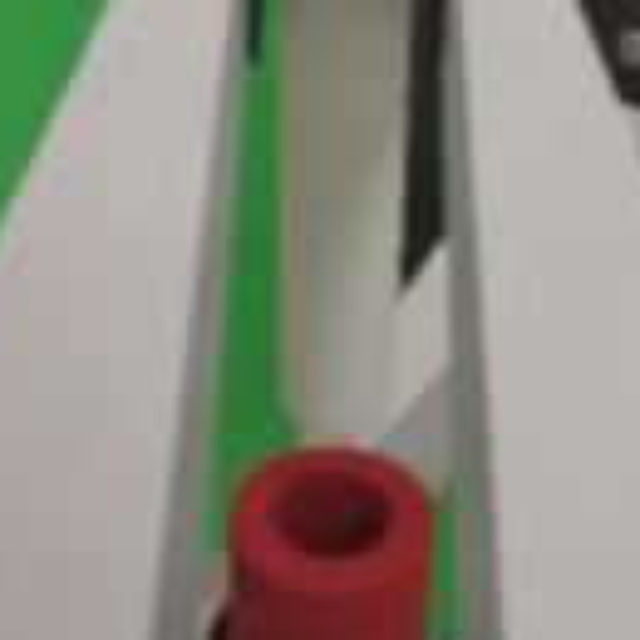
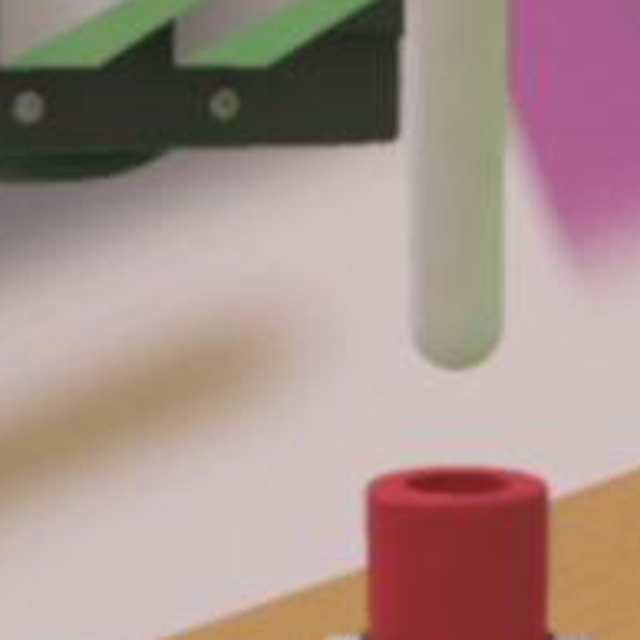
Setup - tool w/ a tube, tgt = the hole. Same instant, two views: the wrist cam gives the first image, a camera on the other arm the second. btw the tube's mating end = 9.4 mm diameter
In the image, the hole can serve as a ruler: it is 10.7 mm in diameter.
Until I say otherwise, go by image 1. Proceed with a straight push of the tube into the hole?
Yes. It's lined up and straight, so slide it straight in.
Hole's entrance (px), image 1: (332, 514)
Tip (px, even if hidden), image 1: (335, 425)
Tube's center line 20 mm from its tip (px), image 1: (340, 246)
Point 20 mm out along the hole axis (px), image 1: (337, 350)
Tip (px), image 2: (456, 369)
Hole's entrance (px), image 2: (457, 483)
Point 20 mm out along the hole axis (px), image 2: (456, 279)
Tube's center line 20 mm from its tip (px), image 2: (456, 162)
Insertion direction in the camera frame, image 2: [0.00, 0.98, 0.22]
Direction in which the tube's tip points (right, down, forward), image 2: [0.00, 0.97, 0.22]
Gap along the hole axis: 11 mm
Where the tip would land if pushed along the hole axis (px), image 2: (456, 483)
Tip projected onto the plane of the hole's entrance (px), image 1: (332, 514)
